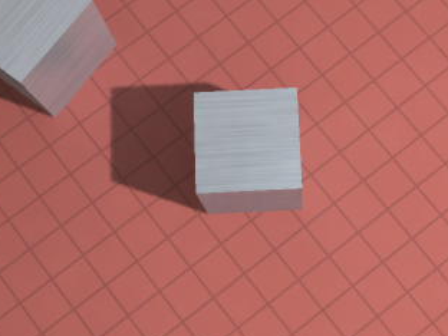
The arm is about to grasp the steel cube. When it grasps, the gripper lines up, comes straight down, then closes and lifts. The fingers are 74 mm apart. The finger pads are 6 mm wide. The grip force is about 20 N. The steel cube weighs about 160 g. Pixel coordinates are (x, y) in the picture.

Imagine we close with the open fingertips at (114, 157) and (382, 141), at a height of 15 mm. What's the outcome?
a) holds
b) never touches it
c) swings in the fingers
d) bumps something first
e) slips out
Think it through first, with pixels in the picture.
Way in: clear.
The fingers overlap it by 13 mm from their tips.
Width at the pads: 26 mm
Once gripped, the pads press on it head-on.
Weight: about 160 g
Center of mass: (250, 153), 1 mm horizontally from the middle of where it's gripped
The pads can hold that.
Answer: a
